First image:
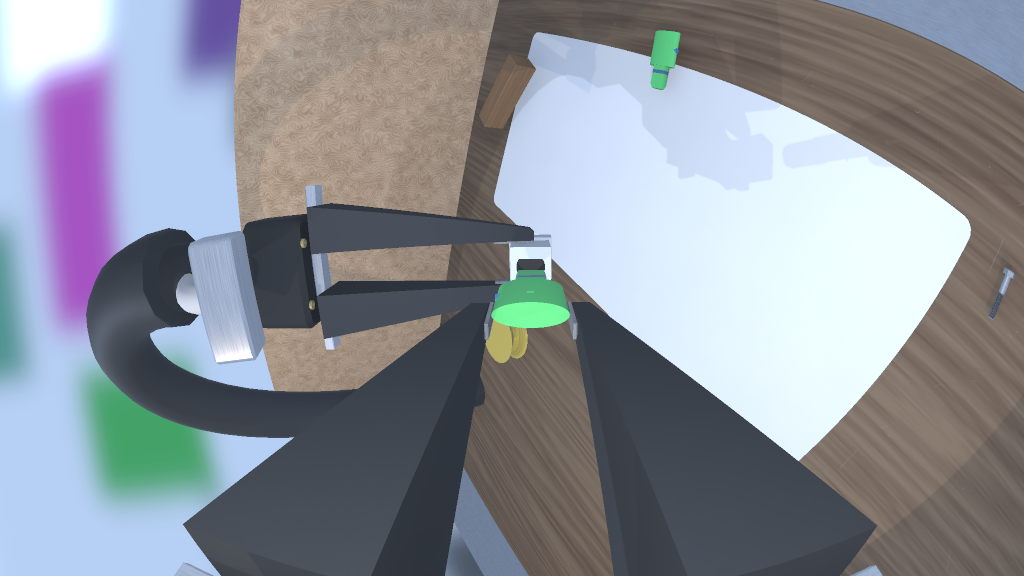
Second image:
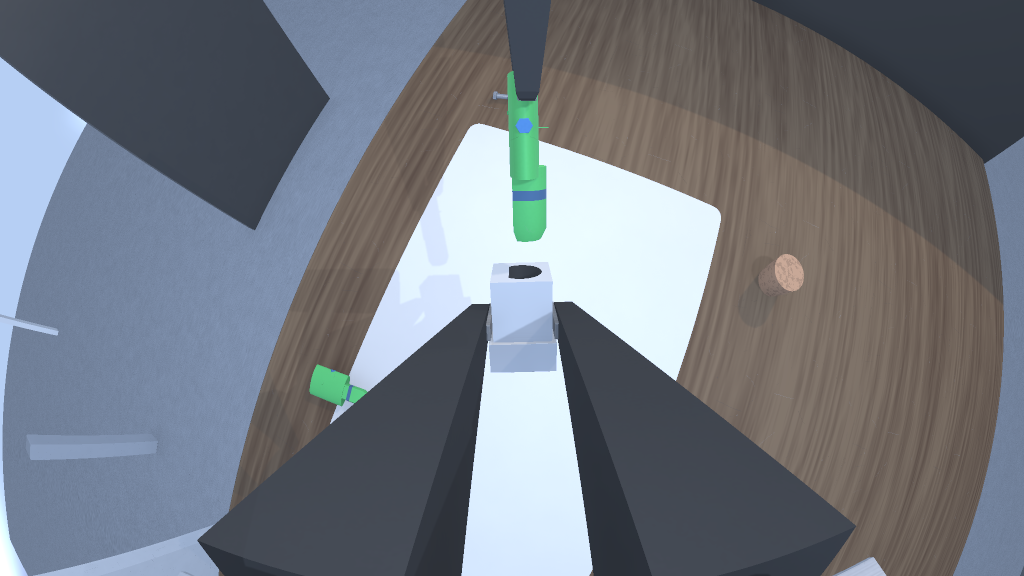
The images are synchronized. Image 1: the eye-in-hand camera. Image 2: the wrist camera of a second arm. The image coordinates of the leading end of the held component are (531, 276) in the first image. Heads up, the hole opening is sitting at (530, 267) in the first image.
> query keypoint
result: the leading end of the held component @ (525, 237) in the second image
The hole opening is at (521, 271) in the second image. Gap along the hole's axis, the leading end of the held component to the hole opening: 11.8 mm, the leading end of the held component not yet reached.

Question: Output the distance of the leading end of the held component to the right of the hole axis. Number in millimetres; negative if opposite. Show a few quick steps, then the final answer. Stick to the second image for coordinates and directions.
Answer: Tip at (525, 237), hole at (521, 271)
Gap along the axis ≈ 11.8 mm
Pushed straight in, it lands at (526, 271)
Its miss has a component of 5.5 px right
Scale that way ≈ 2.94 px/mm
Offset = 5.5 / 2.94 = 1.9 mm
=> +1.9
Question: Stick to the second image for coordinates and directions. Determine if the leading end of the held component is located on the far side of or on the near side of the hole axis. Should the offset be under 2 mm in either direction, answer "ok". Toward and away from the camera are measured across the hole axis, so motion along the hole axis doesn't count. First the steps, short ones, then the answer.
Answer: The second image: tip at (525, 237), hole at (521, 271)
The first image: tip at (531, 276), hole at (530, 267)
Let g be the gap along the axis, d the offset away from the second image's camera, and s the offset to the right in the second image
s ≈ 1.9 mm
In the second image it looks 11.2 mm out along the axis: 0.94 g + 0.33 d = 11.2
In the first image it looks 0.1 mm across the axis (right is positive): 1.0 d - 0.01 s = 0.1
Solving: g = 11.9 mm, d = 0.1 mm
=> ok
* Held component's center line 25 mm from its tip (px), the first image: (530, 291)
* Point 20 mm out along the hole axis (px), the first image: (530, 276)
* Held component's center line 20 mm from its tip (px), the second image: (524, 177)
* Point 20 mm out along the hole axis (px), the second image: (519, 213)
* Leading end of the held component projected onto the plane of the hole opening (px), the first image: (531, 270)
